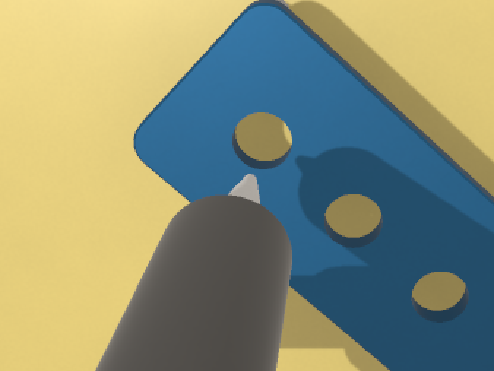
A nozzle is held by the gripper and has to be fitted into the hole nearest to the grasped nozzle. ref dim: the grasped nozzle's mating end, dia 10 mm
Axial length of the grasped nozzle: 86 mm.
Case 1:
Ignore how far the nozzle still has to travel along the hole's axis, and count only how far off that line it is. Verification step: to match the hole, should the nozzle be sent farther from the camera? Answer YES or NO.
YES
